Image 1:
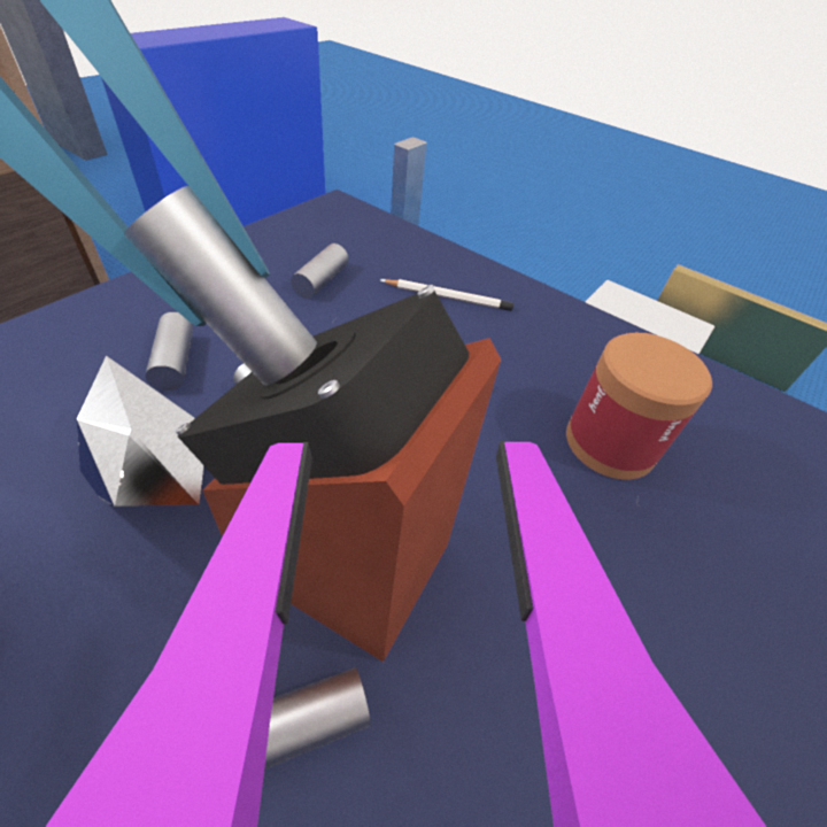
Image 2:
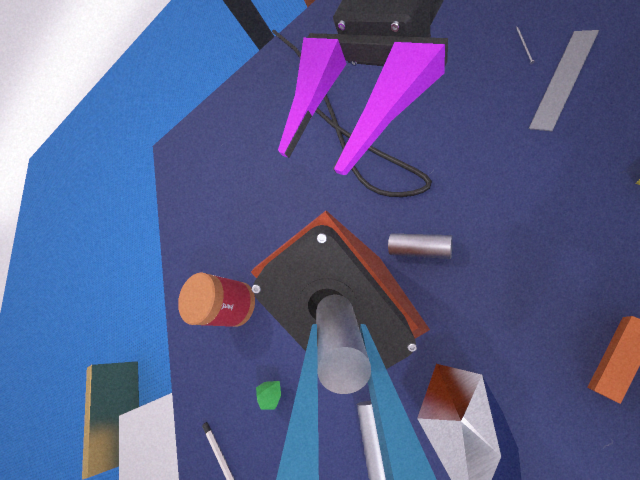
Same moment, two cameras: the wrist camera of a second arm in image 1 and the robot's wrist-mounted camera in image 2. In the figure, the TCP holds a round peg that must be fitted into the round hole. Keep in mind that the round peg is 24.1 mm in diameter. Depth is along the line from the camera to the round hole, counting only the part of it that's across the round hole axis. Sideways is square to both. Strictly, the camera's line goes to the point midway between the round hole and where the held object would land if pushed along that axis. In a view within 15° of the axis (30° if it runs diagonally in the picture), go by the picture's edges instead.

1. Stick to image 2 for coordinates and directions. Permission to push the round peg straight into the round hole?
Not yet. Swing the round peg's tail end 4° to the left and 4° further from the camera, pivoting on its tip. Move the round peg 0.51 cm to the left and 0.19 cm nearer to the camera. Then slide it straight in.
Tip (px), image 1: [289, 362]
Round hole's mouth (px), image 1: [306, 362]
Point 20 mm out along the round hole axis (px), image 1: [272, 314]
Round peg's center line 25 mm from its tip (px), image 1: [240, 305]
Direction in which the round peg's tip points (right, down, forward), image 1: [0.54, 0.70, 0.46]
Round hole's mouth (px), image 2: [327, 306]
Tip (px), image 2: [334, 311]
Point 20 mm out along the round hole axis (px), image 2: [326, 322]
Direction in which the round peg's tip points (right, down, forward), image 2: [0.00, -0.23, 0.97]
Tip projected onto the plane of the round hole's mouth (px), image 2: [334, 309]
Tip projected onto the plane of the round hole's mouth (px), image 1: [294, 368]

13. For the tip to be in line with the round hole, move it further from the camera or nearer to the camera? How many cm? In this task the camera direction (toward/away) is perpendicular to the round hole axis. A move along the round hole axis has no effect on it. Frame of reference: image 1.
0.24 cm nearer
